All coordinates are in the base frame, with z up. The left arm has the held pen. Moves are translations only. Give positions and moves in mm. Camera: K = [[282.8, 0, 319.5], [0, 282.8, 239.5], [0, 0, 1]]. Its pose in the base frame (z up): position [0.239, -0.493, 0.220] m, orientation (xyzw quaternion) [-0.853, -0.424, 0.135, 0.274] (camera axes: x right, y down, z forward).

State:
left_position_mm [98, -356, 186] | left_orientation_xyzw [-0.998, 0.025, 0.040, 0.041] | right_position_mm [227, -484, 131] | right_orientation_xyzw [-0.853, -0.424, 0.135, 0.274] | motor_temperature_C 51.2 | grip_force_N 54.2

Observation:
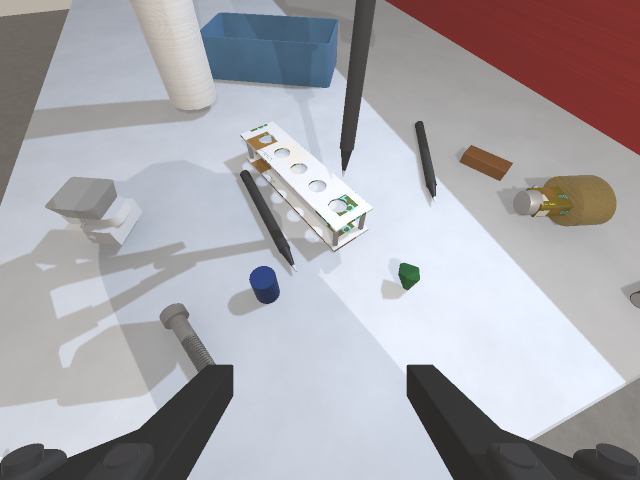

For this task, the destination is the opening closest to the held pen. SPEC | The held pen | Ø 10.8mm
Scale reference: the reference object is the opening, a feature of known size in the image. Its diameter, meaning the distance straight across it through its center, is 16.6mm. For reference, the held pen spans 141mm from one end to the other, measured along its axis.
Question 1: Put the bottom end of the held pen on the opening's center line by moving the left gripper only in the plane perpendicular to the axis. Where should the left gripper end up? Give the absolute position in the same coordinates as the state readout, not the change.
[100, -361, 186]
